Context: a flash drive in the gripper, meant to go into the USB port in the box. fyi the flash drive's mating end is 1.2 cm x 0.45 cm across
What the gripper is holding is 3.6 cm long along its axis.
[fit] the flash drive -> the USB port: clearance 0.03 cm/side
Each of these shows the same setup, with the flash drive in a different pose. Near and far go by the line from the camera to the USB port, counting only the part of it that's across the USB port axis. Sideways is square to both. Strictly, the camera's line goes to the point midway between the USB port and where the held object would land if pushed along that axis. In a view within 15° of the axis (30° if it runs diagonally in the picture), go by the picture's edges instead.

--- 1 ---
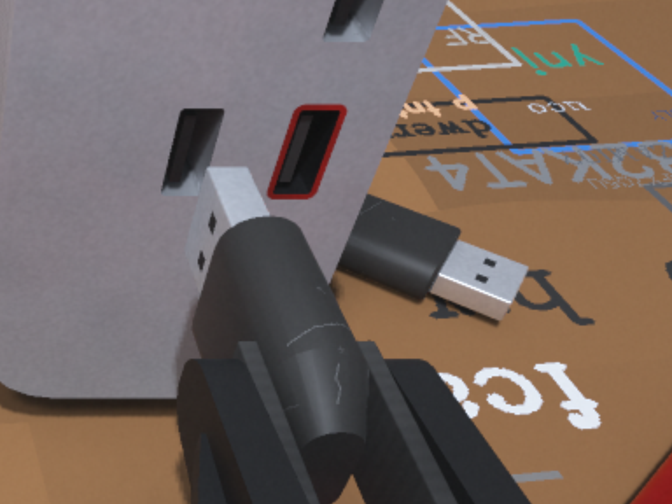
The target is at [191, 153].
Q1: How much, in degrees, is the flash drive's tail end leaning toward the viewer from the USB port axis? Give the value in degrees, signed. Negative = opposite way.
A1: 0.1
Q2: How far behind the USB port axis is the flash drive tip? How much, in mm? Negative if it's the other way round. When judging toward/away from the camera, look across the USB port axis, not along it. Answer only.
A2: 0
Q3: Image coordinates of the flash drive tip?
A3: [214, 209]
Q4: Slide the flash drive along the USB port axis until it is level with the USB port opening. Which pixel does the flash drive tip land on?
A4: [191, 151]

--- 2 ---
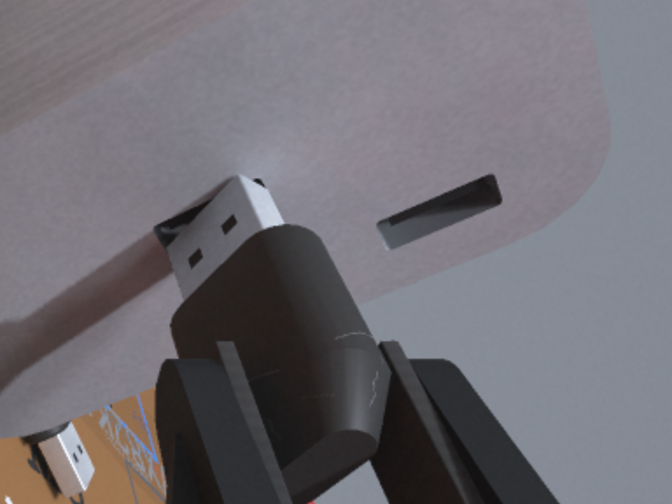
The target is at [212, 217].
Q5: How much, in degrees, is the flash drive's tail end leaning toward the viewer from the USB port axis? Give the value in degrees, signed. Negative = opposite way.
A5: 3.3
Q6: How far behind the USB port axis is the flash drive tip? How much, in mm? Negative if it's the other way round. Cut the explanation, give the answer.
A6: 0
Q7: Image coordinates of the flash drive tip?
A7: [215, 219]
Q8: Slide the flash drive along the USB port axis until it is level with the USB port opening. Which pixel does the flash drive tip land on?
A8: [214, 216]

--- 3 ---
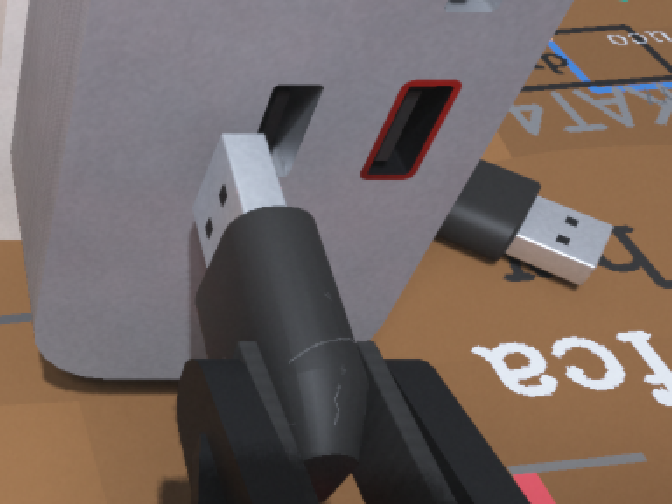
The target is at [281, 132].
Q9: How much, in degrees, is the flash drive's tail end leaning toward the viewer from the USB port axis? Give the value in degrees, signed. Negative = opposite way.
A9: -5.0
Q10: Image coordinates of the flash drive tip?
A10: [226, 171]
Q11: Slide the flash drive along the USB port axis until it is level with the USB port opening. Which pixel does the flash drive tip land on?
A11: [220, 152]

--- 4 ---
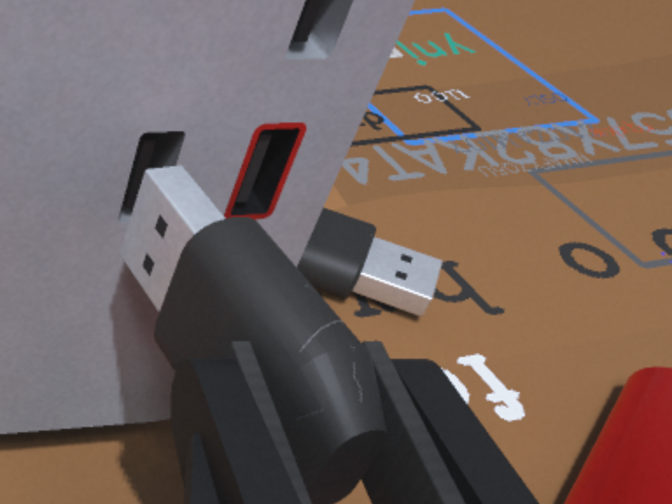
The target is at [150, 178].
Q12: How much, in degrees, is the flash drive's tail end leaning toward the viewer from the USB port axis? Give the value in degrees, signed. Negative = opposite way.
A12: -4.7
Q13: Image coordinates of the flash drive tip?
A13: [149, 210]
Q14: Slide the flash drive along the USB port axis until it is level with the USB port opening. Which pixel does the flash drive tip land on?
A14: [135, 184]

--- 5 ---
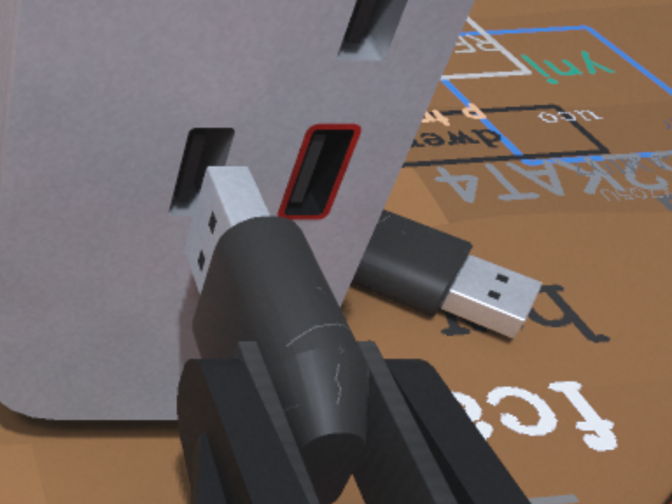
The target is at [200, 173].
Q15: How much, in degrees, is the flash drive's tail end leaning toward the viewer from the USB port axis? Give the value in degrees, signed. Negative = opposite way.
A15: 0.0
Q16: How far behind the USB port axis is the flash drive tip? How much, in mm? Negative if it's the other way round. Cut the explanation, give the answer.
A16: 0
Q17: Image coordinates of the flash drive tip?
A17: [214, 208]
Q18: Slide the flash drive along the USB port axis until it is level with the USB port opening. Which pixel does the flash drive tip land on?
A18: [200, 173]
